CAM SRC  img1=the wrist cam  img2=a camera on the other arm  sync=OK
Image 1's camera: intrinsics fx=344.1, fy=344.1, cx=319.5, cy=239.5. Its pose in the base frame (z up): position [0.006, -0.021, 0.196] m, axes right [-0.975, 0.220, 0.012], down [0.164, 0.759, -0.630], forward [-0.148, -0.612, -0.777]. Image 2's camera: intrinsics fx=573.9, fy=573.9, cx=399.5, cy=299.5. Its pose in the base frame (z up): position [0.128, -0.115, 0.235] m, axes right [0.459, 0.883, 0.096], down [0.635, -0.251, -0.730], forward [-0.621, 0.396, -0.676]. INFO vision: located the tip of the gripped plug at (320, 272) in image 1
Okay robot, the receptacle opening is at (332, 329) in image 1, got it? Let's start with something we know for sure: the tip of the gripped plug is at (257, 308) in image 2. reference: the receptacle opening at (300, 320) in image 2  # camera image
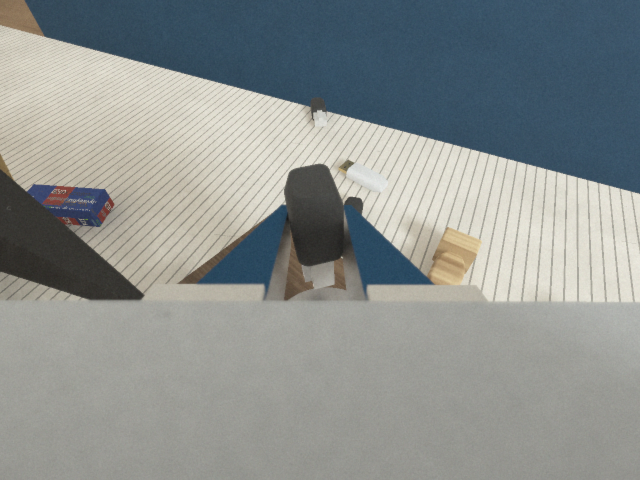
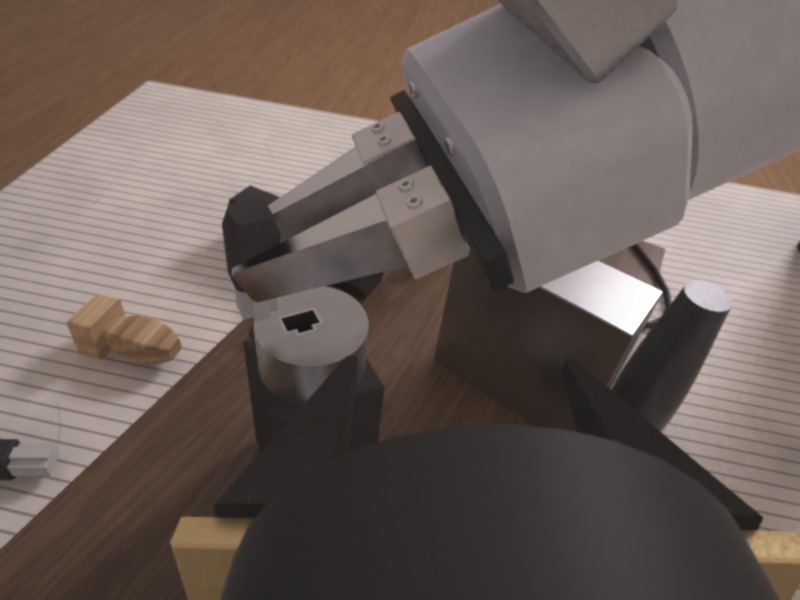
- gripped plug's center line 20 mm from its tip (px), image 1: (316, 233)
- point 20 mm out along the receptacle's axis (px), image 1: (335, 299)
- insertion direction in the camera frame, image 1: [-0.01, 0.63, 0.78]
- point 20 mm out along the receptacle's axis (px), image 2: (299, 277)
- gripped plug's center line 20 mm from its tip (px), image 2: (253, 263)
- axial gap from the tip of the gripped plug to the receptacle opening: 12.2 mm
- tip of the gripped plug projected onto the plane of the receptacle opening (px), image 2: (259, 334)
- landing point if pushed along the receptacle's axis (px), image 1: (319, 291)
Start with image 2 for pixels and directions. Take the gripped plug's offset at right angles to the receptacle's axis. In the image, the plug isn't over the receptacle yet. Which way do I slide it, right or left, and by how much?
Right, 14.1 mm
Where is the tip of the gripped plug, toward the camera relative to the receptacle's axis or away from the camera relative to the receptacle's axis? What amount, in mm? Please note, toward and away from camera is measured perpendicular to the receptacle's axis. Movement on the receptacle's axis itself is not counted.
5.2 mm toward
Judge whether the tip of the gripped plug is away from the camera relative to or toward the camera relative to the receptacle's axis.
toward
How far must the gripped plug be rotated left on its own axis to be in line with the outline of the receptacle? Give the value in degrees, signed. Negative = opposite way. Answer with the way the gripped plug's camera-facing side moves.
1
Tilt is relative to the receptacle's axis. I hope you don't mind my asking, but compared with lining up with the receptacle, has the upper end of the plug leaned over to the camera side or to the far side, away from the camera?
Camera side
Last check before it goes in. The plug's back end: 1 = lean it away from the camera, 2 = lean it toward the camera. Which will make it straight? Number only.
1
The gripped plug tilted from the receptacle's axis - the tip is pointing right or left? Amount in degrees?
1° left
